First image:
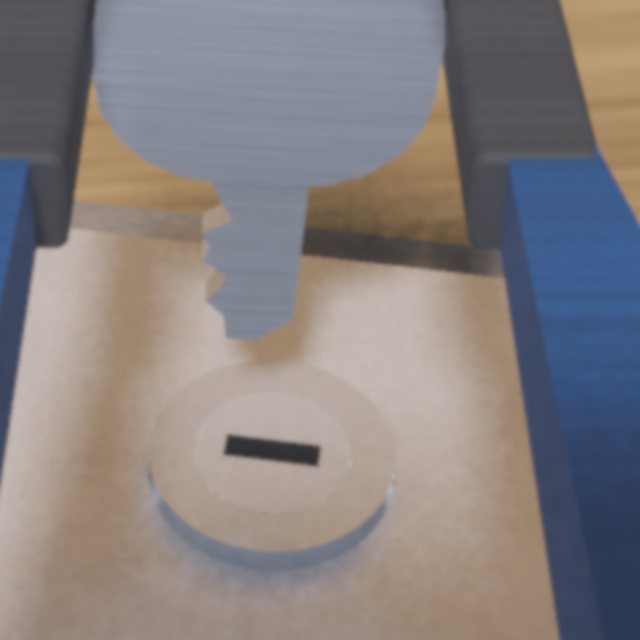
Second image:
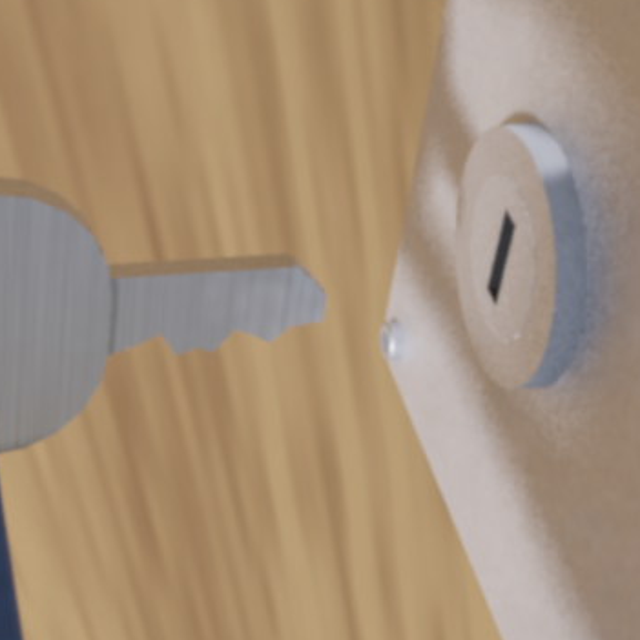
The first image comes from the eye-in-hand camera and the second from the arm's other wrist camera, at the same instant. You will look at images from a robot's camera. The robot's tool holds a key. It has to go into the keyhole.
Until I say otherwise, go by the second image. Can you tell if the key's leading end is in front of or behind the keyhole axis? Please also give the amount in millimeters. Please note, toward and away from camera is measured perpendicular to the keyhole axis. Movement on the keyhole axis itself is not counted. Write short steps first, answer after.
The second image: tip at [320, 300], keyhole at [501, 257]
The first image: tip at [240, 329], keyhole at [272, 450]
Let g be the gap along the axis, d the offset away from the second image's camera, and s the offset downward in the second image
s ≈ 2.8 mm
In the second image it looks 15.4 mm out along the axis: 0.94 g + 0.35 d = 15.4
In the first image it looks -3.4 mm across the axis (right is positive): -0.57 d - 0.82 s = -3.4
Solving: g = 15.7 mm, d = 1.9 mm
Answer: 1.9 mm behind

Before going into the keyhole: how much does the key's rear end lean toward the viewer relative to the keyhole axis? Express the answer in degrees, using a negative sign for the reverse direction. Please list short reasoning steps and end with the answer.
Tip at [320, 300]
20 mm back along its center line: [100, 314]
If it were straight, that would be at [98, 315]
The difference has a component of 2.0 px toward the viewer
At about 1.41 px/mm, that's 2.0 / 1.41 = 1.4 mm
Its rear end leans asin(1.4 / 20) = 4° that way, so its tip points away from the viewer
Answer: 4

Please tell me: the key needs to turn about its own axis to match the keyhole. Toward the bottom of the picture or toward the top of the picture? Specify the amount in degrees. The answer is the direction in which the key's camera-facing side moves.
7° down
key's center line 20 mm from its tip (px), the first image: [256, 166]
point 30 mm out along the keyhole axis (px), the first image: [284, 211]
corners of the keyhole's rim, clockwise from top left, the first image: [226, 433], [321, 445], [318, 467], [222, 455]
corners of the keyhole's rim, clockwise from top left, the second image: [506, 207], [516, 225], [496, 307], [486, 288]
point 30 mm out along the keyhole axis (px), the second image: [164, 279]
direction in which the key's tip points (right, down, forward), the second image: [0.99, -0.06, 0.09]
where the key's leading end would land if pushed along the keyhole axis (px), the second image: [495, 289]
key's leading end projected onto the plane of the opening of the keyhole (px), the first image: [236, 448]
